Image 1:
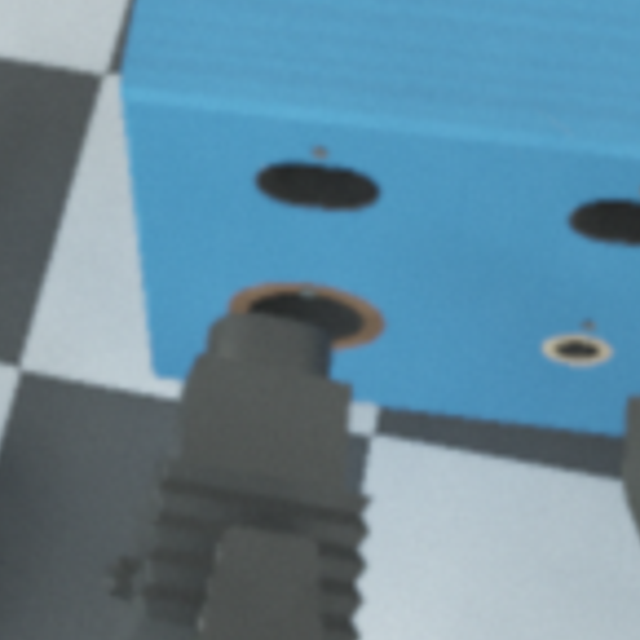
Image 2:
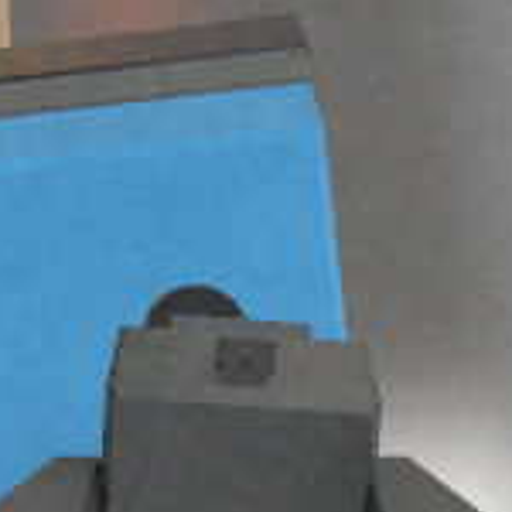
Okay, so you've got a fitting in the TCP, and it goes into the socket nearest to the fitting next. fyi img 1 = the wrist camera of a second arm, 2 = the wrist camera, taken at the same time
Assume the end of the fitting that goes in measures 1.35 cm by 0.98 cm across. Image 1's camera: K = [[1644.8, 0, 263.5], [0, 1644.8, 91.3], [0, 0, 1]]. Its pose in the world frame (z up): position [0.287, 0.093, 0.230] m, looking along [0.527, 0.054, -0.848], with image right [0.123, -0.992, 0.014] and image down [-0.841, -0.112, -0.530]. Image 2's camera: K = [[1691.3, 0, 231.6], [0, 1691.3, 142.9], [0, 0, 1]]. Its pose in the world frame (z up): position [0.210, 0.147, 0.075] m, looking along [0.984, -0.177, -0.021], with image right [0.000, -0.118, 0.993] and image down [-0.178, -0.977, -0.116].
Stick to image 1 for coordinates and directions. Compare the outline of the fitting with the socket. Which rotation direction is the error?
Clockwise
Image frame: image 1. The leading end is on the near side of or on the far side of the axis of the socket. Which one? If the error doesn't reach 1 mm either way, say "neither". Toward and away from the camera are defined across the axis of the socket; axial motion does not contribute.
Near side
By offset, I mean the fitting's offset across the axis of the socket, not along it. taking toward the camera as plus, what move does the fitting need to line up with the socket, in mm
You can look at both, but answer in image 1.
-3.9 mm
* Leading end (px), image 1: (271,334)
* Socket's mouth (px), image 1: (317,187)
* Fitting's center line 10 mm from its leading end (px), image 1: (259,424)
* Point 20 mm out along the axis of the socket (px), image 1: (297,350)
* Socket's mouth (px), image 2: (197,353)
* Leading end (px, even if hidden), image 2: (233,386)
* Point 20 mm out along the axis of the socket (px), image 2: (193,420)
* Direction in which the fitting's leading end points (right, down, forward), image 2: [0.00, -0.18, 0.98]
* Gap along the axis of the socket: 20.3 mm
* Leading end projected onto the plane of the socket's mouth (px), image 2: (233,322)
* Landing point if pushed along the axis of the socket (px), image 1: (293,167)
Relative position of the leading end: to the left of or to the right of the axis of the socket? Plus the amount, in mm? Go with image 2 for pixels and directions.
3.5 mm right
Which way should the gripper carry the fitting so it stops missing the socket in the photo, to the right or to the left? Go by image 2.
It should carry it to the left.
